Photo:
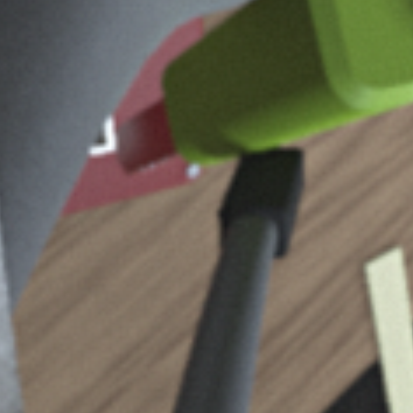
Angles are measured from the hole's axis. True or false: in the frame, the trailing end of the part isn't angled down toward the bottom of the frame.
True

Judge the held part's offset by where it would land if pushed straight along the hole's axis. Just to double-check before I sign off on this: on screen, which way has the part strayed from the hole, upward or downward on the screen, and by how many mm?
Downward, 3.3 mm

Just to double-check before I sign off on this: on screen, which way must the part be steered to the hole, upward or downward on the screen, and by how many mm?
Upward, 3.3 mm
